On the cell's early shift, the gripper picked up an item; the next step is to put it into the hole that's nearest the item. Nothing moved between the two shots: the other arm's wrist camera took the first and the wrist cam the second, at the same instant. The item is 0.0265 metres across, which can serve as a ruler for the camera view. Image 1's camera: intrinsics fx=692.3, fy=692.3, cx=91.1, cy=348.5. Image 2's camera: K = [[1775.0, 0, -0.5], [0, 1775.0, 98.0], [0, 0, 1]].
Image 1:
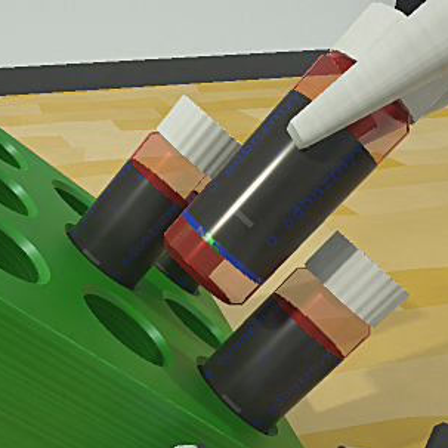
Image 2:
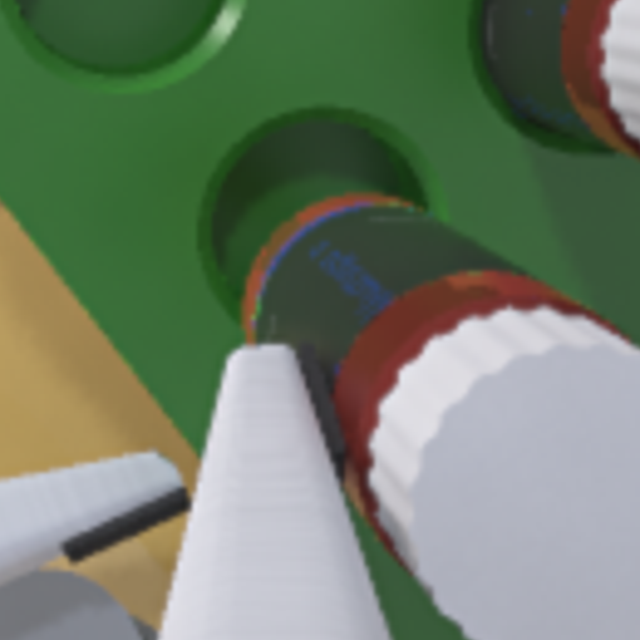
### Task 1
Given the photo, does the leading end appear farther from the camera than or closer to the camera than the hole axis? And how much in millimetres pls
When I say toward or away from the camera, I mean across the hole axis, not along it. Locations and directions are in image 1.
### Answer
Closer, 1 mm
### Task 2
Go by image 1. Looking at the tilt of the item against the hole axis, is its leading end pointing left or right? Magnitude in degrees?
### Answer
0 deg
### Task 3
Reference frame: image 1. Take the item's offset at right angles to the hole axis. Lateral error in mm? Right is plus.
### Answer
5 mm
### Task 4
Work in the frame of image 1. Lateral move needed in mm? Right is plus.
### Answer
-5 mm
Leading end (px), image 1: x=198, y=274
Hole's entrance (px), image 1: x=128, y=324
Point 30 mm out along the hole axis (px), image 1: x=206, y=237
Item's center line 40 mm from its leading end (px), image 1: x=316, y=147
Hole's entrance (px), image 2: x=323, y=232
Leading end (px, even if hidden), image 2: x=356, y=307
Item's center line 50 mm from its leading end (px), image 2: x=496, y=435
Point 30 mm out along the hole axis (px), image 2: x=374, y=280
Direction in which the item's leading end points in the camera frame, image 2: [-0.04, -0.10, 0.99]
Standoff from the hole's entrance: 22 mm
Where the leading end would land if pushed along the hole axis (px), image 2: x=321, y=268
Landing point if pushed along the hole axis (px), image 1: x=141, y=336
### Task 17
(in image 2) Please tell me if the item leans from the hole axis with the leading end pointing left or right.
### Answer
Left
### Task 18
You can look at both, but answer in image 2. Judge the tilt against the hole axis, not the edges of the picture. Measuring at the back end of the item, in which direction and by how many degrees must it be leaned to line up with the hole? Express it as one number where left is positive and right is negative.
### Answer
+2°
